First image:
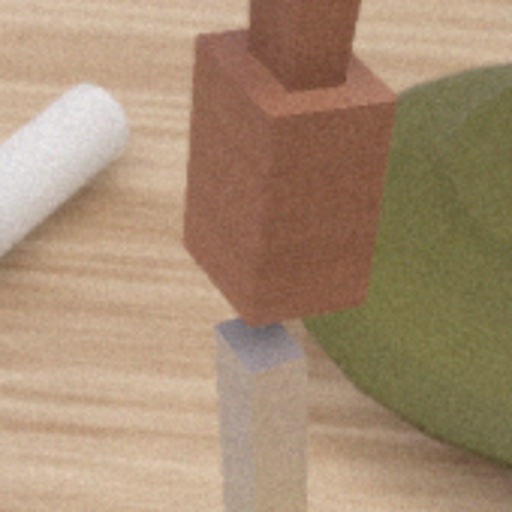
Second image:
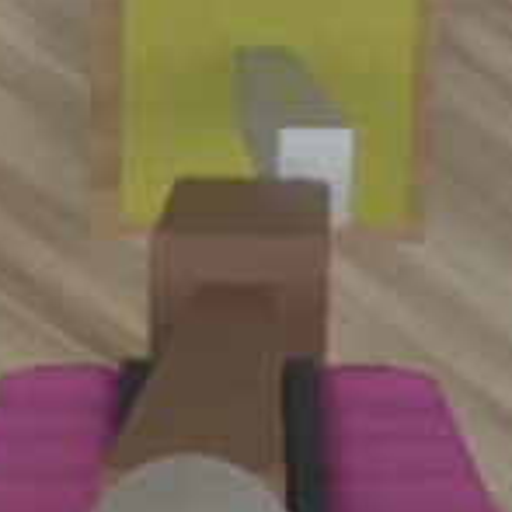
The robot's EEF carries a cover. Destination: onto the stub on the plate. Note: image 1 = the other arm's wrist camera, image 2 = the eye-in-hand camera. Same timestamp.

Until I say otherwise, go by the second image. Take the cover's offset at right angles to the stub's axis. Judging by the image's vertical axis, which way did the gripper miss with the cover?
Down

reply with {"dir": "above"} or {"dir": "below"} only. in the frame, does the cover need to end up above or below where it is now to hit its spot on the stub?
{"dir": "above"}

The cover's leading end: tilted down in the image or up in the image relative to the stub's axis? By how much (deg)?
0°

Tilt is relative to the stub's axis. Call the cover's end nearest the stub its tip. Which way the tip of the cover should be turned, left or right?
It should be turned to the left.

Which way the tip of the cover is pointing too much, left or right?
It points too much to the right.

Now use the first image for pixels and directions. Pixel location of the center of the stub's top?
[260, 340]

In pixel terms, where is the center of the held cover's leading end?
[273, 275]

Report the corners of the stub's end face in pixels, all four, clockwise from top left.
[213, 324], [269, 308], [307, 356], [250, 373]

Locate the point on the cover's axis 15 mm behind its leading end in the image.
[292, 94]

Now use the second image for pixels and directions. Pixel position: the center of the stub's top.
[314, 177]

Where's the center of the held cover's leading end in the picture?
[250, 266]

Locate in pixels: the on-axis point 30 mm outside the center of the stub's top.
[378, 294]

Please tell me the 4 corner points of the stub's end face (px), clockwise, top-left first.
[280, 128], [352, 129], [347, 226], [276, 225]

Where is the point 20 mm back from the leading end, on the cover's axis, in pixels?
[234, 352]

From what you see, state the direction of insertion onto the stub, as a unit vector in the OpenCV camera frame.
[-0.05, -0.28, 0.96]

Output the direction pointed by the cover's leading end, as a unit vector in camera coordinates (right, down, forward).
[0.08, -0.28, 0.96]

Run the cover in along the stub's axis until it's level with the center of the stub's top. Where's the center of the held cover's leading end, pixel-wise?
[249, 264]

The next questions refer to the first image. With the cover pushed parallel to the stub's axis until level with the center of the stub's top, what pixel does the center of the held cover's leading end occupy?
[273, 283]
